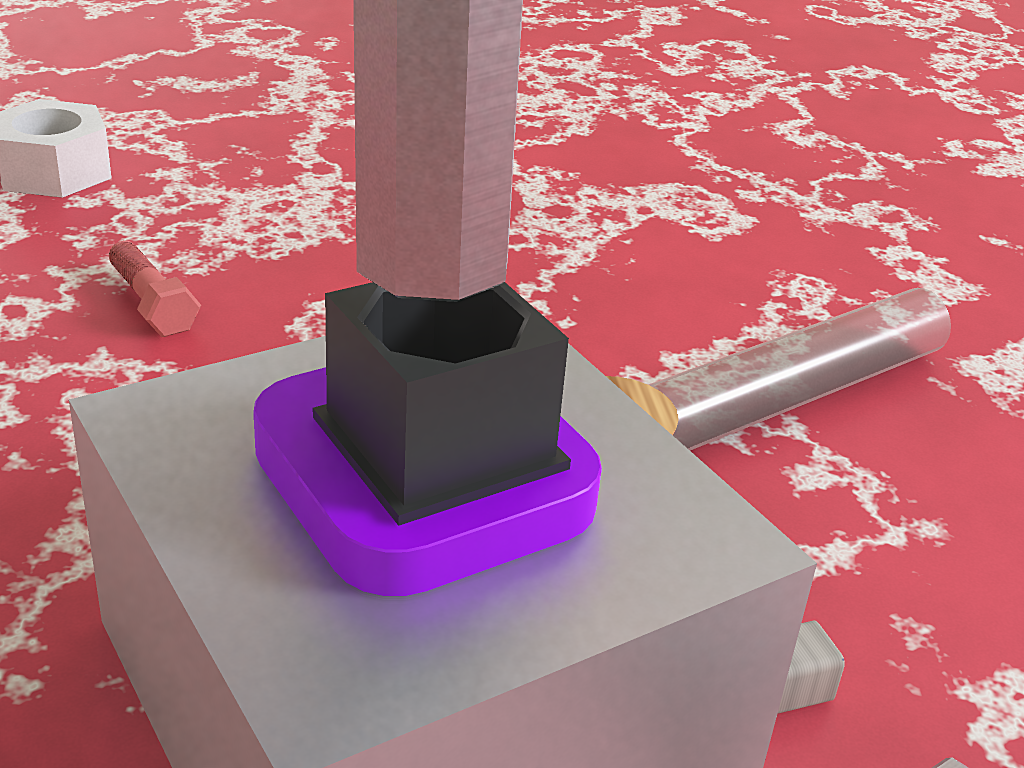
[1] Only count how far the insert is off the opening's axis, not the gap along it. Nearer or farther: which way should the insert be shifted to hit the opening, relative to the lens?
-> Farther

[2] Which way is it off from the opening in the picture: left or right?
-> Left

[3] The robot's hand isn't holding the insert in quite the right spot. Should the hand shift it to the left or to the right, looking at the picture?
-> It should shift it to the right.

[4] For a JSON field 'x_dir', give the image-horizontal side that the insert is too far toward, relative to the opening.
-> left
